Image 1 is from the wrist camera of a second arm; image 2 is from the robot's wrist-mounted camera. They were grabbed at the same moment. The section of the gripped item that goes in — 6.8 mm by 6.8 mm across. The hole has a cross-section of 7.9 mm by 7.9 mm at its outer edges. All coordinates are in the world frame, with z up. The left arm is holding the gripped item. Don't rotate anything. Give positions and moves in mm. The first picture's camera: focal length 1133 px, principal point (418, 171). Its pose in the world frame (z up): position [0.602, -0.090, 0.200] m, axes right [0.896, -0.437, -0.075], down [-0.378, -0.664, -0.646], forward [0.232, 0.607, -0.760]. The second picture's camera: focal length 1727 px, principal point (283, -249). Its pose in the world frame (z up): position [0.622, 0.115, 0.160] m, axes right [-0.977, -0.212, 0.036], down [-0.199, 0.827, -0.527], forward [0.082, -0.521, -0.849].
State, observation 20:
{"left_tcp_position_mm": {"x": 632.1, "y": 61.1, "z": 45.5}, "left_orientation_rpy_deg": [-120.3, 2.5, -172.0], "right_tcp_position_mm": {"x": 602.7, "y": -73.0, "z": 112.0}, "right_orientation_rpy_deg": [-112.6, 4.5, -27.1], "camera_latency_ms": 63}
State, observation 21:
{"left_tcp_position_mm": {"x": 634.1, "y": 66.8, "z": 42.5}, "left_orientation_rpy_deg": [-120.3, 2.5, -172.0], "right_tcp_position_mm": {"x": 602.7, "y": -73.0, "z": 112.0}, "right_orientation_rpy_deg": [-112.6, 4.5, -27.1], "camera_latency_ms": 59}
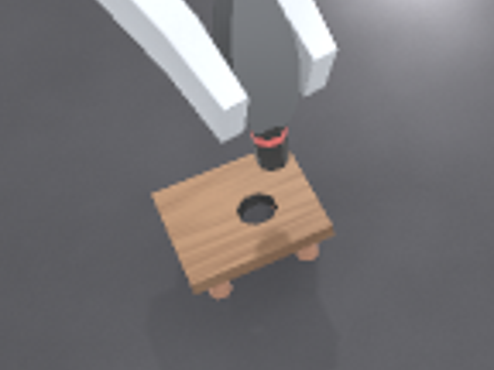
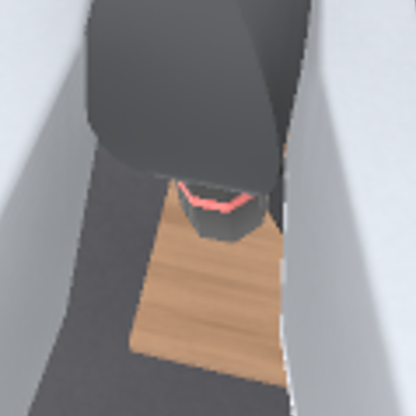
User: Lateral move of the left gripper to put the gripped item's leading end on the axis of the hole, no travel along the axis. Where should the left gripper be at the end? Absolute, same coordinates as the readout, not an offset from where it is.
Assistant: {"x": 627.2, "y": 62.3, "z": 42.5}

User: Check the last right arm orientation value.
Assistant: [-112.6, 4.5, -27.1]
